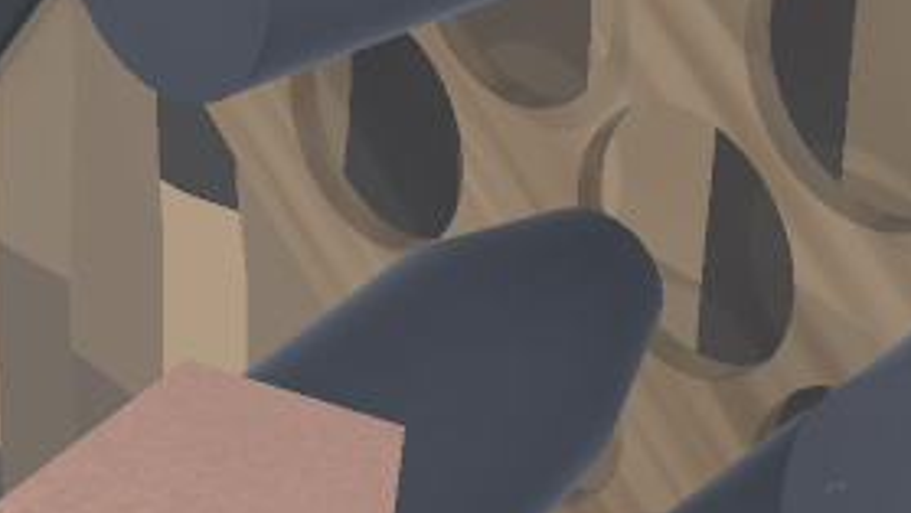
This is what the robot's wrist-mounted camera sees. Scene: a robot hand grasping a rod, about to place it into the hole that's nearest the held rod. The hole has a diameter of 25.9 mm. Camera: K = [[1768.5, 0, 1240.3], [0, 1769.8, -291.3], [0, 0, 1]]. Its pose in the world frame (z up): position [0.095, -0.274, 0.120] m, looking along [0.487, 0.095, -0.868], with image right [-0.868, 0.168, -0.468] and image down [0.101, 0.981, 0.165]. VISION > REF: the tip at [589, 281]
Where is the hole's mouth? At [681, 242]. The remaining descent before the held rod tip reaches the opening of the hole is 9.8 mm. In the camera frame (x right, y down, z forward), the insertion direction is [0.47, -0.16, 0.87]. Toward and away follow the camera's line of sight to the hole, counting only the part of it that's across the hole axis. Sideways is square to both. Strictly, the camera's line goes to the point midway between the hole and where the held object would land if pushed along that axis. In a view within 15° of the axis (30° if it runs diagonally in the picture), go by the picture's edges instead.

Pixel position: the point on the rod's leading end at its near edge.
[645, 247]
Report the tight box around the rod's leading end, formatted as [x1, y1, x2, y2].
[518, 206, 662, 355]
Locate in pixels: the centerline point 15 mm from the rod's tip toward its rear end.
[472, 385]
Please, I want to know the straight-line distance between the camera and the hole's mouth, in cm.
17.0 cm
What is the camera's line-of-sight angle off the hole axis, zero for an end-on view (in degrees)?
52.1
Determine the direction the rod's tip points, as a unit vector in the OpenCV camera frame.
[0.24, -0.22, 0.95]
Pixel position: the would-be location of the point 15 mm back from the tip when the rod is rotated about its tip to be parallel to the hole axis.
[434, 369]
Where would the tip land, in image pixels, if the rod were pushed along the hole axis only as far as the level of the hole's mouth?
[677, 232]
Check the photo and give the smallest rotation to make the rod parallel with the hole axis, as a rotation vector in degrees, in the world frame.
[5, 13, 0]
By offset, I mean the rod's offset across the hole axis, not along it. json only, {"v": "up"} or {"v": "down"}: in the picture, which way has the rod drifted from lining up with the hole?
{"v": "up"}
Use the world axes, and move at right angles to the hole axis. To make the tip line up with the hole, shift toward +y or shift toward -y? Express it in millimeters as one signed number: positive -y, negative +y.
-0.9
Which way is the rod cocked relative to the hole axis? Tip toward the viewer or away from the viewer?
away
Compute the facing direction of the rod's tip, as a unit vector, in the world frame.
[0.23, -0.08, -0.97]
